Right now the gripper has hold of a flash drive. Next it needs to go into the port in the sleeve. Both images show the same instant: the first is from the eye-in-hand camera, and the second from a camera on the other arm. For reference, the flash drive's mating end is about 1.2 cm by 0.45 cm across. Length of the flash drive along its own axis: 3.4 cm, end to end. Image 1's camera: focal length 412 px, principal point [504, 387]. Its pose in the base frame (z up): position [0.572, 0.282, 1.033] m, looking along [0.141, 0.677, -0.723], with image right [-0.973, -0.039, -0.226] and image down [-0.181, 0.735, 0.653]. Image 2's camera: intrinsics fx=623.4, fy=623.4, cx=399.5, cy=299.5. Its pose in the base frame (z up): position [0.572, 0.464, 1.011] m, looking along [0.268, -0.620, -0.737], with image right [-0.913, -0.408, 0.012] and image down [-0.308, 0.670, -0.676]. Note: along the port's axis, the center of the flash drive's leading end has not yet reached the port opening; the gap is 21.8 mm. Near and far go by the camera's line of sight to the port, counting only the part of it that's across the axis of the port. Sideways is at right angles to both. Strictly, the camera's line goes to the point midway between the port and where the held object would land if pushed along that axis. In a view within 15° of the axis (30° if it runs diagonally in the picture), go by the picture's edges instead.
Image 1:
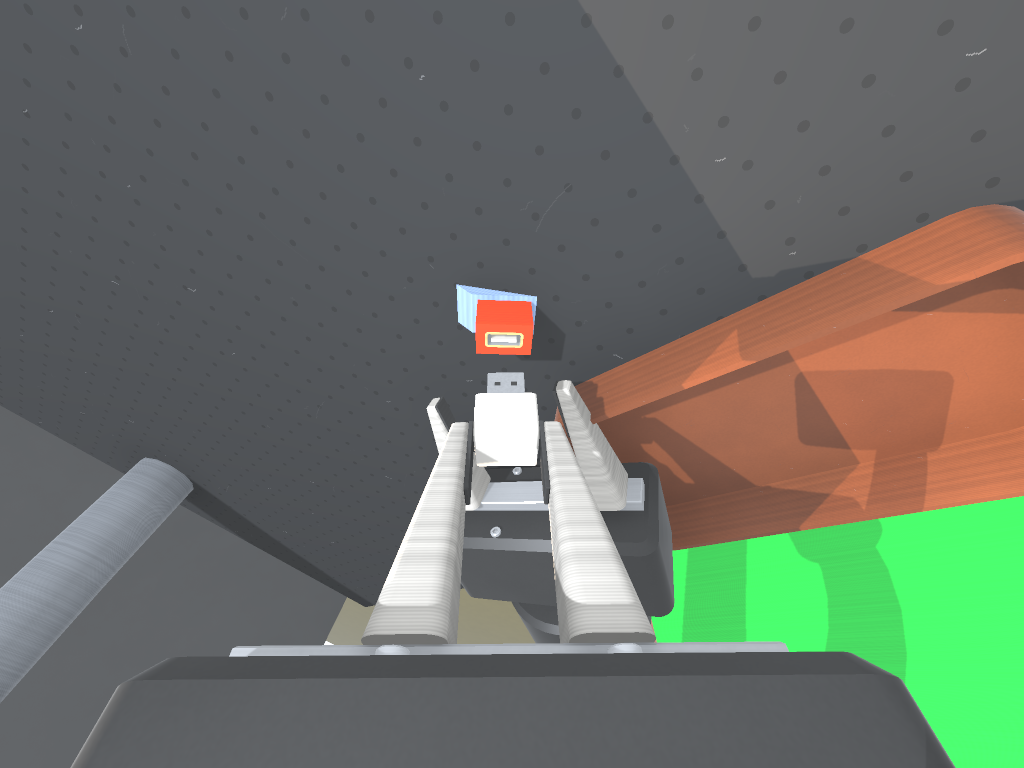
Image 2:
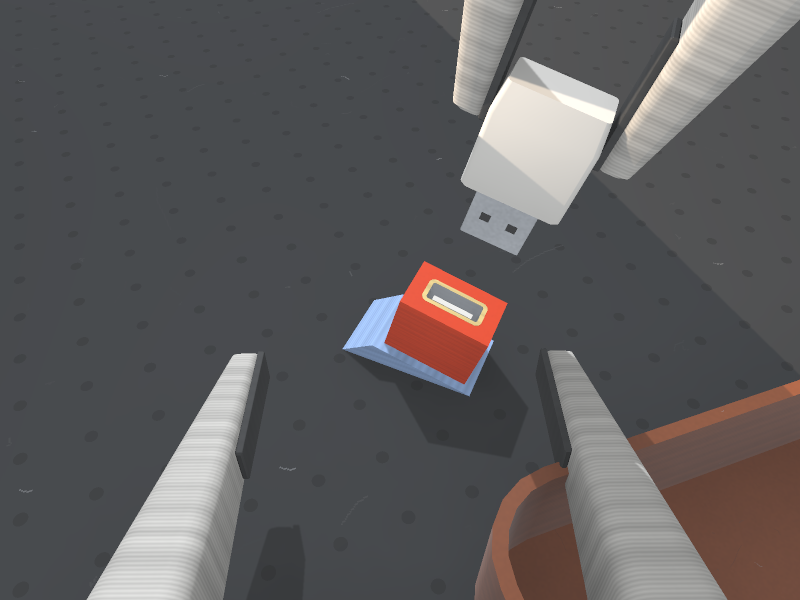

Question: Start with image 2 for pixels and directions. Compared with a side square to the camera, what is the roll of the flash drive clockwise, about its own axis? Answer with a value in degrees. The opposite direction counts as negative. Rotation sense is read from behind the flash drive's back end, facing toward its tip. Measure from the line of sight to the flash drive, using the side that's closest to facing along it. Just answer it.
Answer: -2.1
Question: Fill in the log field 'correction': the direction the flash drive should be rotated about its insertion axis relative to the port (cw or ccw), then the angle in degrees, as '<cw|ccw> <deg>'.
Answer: cw 2.8
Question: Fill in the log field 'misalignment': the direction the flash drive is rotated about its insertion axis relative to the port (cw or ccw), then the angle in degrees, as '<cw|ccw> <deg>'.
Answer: ccw 2.8
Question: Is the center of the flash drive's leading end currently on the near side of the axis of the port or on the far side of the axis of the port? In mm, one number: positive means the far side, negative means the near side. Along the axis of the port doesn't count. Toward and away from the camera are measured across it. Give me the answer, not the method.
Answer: 0.5
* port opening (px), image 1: [503, 339]
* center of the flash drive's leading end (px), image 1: [505, 377]
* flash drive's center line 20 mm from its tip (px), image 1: [506, 421]
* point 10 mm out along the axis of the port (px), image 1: [504, 356]
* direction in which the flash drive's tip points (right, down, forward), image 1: [0.00, -0.68, 0.74]
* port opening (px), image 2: [455, 302]
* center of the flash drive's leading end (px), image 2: [491, 236]
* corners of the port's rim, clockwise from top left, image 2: [434, 282], [483, 307], [476, 322], [425, 296]
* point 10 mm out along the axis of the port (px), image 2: [468, 274]
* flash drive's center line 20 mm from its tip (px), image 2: [530, 157]
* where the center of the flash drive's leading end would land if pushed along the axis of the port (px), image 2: [458, 301]
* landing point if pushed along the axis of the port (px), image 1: [505, 338]
